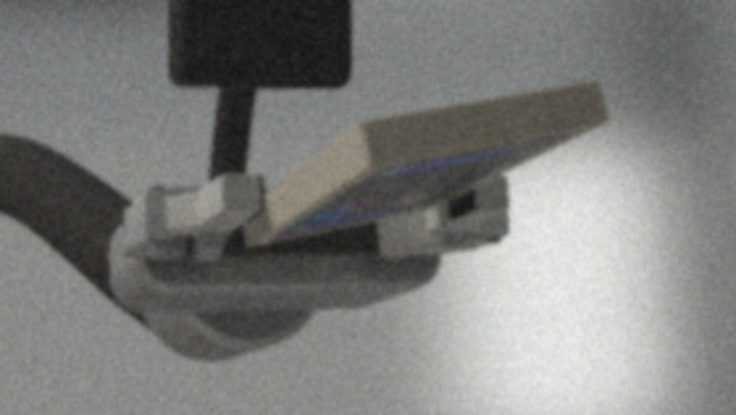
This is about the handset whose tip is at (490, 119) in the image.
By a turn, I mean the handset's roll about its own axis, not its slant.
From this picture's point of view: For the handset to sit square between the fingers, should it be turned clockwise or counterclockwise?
Clockwise
